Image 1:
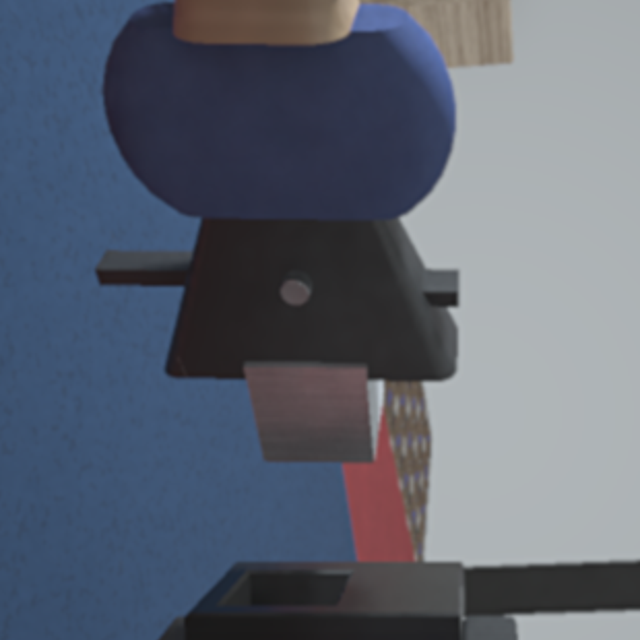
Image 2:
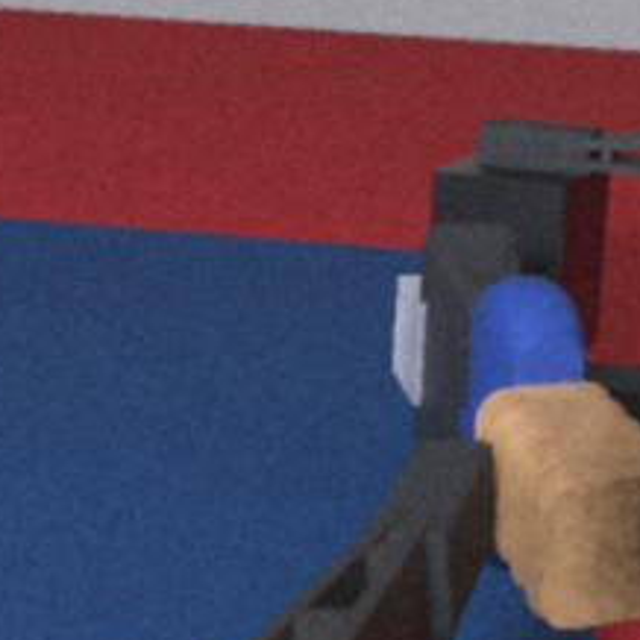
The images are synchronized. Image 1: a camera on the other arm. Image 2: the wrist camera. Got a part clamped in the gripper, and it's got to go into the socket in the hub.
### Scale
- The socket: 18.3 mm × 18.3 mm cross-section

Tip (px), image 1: (326, 427)
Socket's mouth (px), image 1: (289, 586)
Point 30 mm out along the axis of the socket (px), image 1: (285, 413)
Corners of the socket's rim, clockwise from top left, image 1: (250, 570), (350, 570), (334, 604), (220, 604)
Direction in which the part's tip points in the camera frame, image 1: [-0.01, 0.75, 0.66]
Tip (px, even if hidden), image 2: (443, 320)
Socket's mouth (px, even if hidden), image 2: (494, 316)
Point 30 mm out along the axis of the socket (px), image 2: (437, 359)
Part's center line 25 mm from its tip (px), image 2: (474, 361)
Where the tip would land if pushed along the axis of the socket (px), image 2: (495, 284)
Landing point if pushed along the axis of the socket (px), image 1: (329, 586)
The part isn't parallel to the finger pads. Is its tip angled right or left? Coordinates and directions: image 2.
Left
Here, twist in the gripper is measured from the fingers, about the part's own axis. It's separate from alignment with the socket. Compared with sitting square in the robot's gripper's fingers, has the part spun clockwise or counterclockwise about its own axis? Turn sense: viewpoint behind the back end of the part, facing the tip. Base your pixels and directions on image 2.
Clockwise
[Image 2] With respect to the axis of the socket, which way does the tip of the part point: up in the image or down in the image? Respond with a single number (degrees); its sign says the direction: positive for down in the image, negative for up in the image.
-2
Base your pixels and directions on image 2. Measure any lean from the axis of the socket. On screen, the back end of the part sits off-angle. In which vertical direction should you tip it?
Up
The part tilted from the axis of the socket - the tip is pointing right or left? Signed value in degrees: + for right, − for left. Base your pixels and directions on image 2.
-35
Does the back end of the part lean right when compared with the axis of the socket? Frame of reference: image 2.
Yes
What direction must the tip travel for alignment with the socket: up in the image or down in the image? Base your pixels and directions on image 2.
Down
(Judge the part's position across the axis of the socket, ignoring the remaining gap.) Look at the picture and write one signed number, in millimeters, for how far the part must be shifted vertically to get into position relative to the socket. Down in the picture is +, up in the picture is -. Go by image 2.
+7 mm
